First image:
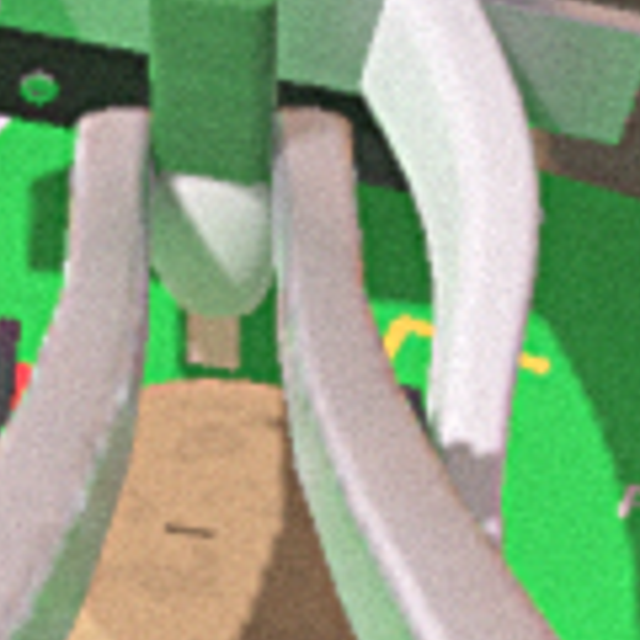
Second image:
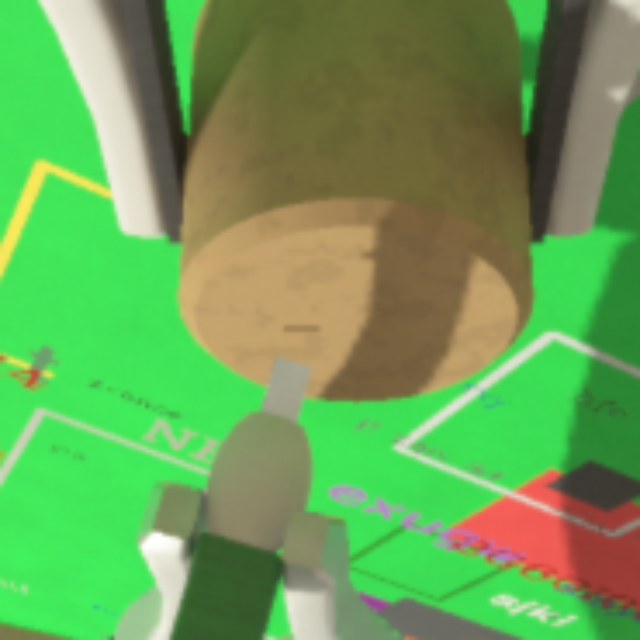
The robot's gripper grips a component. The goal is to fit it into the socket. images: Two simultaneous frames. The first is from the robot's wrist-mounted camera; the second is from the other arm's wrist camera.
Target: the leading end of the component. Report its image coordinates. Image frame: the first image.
(213, 363)

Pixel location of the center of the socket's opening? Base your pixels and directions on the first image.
(190, 531)

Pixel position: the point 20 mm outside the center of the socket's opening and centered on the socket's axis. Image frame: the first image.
(256, 335)

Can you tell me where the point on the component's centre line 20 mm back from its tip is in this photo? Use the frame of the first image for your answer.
(213, 155)

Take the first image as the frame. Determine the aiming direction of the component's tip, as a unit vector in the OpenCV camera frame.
[0.00, 0.77, 0.64]

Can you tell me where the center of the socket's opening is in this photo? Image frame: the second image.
(302, 328)

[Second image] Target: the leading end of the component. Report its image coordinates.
(293, 362)

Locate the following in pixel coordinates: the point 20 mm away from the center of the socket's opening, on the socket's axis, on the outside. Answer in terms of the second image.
(299, 501)

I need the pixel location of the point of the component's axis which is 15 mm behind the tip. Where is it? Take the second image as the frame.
(254, 504)

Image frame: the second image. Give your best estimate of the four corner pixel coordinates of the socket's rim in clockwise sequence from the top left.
(283, 326), (320, 326), (320, 330), (283, 330)

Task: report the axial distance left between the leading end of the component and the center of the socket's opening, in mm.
9

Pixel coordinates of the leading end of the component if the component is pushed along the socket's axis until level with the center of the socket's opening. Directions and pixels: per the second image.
(295, 281)

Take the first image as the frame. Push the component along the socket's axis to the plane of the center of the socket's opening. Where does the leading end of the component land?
(186, 449)

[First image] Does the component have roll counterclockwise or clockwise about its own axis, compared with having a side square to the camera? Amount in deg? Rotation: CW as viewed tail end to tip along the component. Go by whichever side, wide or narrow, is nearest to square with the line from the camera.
Can't tell exactly from this view: somewhere between 47° clockwise and 10° clockwise. A closer look or another angle would help.

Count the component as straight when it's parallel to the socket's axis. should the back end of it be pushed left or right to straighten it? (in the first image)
right

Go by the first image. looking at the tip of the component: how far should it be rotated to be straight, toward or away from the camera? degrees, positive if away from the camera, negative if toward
-6°

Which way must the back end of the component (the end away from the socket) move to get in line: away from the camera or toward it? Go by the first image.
Away from the camera

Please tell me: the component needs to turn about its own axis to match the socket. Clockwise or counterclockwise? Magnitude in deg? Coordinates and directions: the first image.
Unclear from this view: probably between 16° clockwise and 20° counterclockwise. A closer look or another angle would help.

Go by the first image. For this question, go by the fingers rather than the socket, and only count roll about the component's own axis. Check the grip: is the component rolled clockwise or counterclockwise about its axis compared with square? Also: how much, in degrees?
Hard to tell from this view: probably between 23° clockwise and 13° counterclockwise. I'd look again from closer, or from another side.

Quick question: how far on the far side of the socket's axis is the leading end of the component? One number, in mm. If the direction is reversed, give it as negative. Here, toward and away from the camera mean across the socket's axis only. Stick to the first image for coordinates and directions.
8

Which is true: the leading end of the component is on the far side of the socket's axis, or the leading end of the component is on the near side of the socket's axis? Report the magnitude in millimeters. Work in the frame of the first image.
8 mm to the far side

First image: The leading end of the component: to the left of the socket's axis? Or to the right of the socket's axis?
Left
